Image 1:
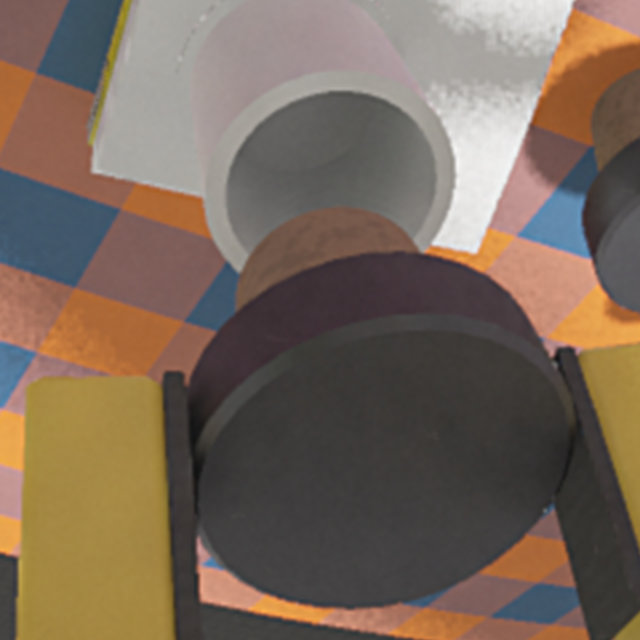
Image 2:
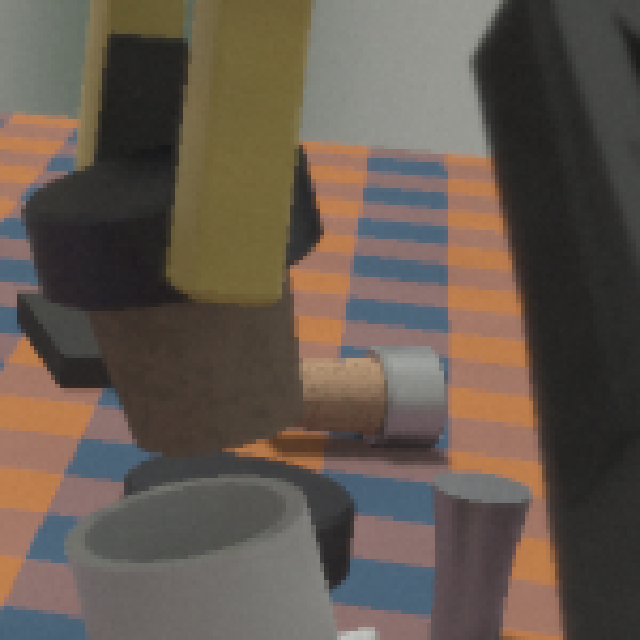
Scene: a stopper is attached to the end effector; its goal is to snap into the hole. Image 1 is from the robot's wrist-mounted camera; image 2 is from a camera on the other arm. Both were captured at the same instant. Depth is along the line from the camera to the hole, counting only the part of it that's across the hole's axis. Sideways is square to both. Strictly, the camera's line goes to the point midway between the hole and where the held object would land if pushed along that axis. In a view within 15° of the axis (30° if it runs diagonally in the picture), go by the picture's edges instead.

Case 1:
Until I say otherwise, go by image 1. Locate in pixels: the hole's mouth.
(332, 190)
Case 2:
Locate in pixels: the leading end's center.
(331, 290)
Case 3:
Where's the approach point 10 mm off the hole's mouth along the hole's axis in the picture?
(346, 229)
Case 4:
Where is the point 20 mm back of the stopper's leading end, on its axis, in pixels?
(361, 393)
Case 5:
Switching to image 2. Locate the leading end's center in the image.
(218, 424)
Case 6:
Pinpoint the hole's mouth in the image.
(184, 521)
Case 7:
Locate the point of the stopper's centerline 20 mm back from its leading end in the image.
(184, 278)
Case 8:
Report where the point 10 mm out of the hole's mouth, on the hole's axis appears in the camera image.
(167, 450)
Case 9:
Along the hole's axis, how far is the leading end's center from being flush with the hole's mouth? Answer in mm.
12.0 mm
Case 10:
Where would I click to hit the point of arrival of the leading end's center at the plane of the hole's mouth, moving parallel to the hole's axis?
(238, 510)
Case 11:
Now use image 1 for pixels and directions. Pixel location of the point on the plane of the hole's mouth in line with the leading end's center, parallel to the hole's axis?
(315, 240)
